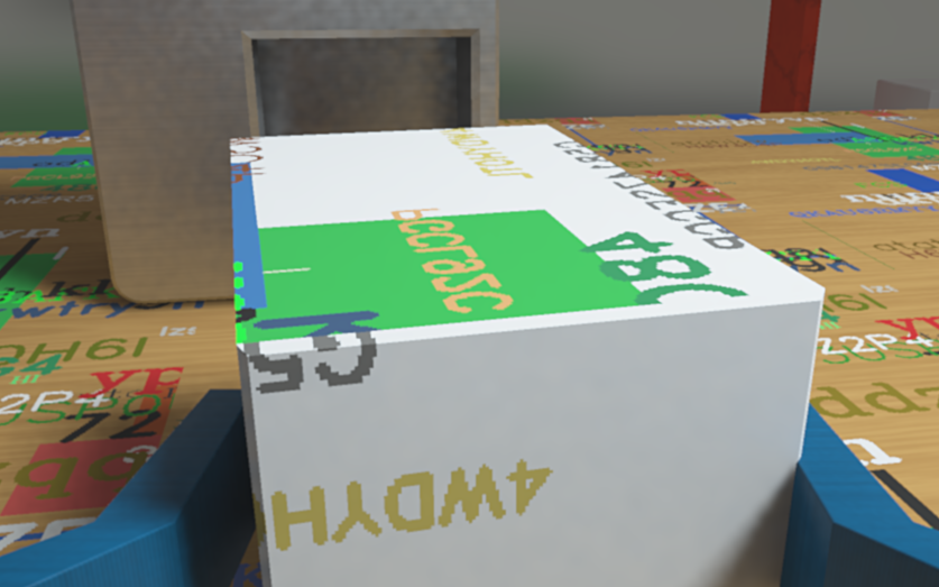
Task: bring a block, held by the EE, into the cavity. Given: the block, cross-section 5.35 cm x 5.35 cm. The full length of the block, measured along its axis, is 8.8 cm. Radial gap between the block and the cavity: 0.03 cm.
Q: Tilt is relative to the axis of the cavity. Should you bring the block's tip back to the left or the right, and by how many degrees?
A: The right, 4°

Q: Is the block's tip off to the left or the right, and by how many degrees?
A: The left, 4°

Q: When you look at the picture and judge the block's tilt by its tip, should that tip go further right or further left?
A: The tip should go further right.

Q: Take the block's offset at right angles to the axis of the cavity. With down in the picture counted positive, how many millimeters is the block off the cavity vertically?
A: 8.6 mm

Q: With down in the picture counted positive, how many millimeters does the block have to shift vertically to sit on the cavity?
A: -8.6 mm

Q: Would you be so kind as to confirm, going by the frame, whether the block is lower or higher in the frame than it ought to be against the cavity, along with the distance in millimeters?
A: Lower, 8.6 mm
